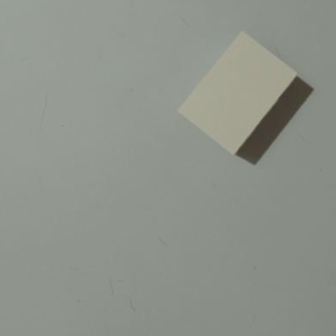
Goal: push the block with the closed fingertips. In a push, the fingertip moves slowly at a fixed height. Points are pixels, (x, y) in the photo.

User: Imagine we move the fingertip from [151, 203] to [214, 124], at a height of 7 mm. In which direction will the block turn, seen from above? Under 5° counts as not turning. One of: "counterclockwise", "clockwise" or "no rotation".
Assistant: no rotation

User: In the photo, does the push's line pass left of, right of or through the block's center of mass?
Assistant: Through it

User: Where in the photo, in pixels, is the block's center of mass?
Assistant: [238, 94]
